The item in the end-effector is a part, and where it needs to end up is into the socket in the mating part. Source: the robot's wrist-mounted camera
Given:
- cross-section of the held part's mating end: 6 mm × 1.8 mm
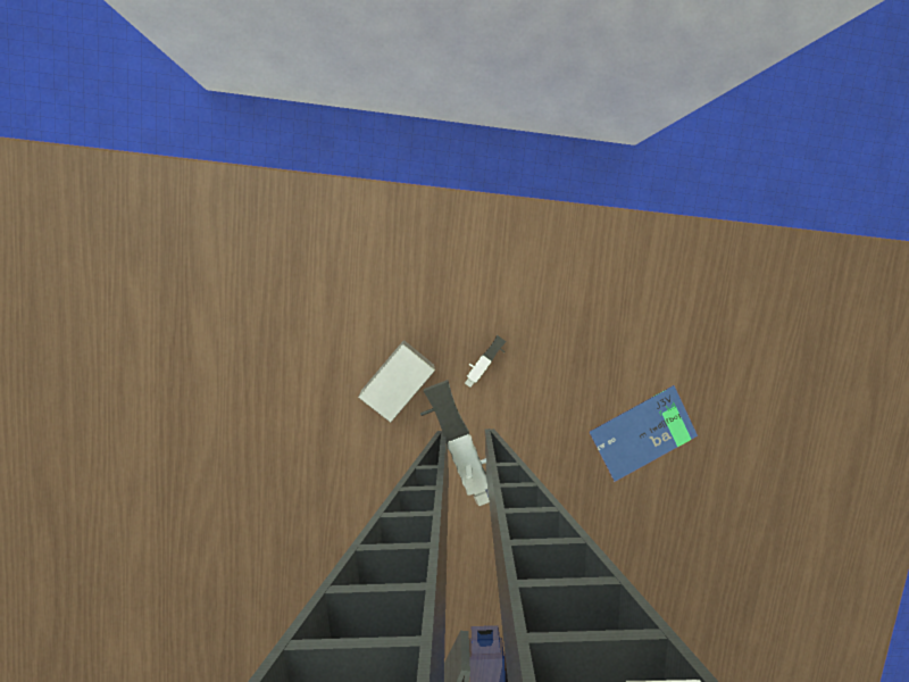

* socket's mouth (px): [485, 632]
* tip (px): [484, 502]
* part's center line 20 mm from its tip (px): [464, 455]
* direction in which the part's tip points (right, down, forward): [0.37, 0.91, 0.17]
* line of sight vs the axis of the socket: 43°
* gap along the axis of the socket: 59.3 mm
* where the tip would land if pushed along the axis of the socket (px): [488, 632]

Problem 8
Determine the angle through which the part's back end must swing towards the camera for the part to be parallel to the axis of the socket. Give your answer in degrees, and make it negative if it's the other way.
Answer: +3

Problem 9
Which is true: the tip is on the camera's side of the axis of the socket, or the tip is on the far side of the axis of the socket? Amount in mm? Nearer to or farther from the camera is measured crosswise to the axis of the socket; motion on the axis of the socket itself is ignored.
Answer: 0.1 mm to the camera's side

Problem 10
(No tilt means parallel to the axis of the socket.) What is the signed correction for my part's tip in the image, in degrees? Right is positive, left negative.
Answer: -19°

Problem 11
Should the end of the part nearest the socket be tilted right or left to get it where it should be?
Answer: left
